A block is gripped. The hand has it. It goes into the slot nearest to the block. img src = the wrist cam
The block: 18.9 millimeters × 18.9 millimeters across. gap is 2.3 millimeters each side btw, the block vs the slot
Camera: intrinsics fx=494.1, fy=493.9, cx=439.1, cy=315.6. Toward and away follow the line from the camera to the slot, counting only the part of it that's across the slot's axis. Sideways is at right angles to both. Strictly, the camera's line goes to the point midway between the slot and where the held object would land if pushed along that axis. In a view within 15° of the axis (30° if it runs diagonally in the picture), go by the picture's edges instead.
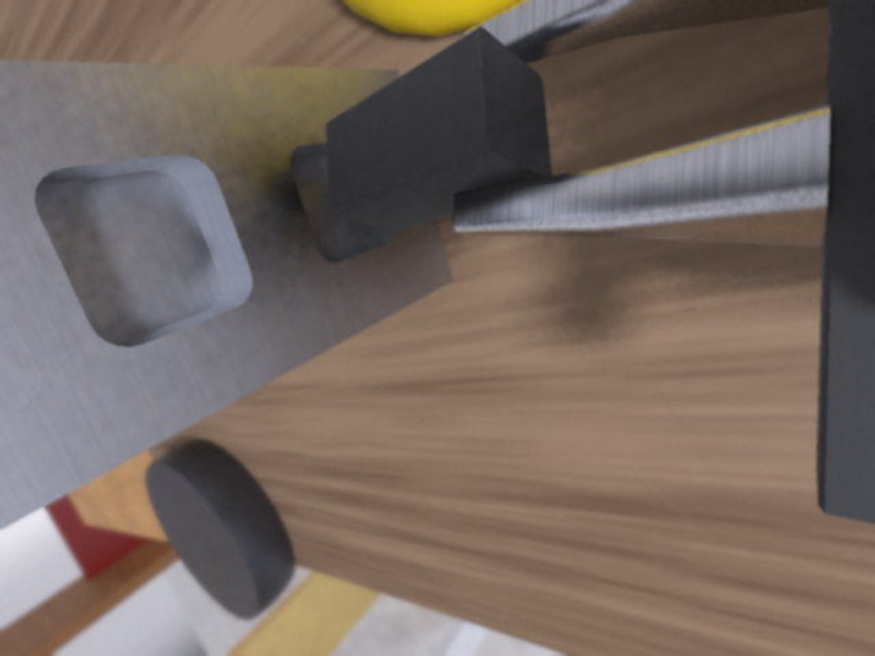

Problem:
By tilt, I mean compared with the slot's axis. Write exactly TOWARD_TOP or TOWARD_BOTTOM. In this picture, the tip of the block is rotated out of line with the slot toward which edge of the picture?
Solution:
TOWARD_BOTTOM

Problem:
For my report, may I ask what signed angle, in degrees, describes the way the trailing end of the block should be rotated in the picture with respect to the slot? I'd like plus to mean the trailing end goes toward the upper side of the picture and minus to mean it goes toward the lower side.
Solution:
-5°

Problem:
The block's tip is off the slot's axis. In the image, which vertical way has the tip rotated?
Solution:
Down

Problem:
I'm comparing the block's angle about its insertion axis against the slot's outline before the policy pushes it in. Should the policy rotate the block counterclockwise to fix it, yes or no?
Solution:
Yes.

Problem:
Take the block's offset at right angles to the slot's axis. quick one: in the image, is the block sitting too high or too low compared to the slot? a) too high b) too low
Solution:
a

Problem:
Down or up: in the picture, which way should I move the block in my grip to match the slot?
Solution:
down
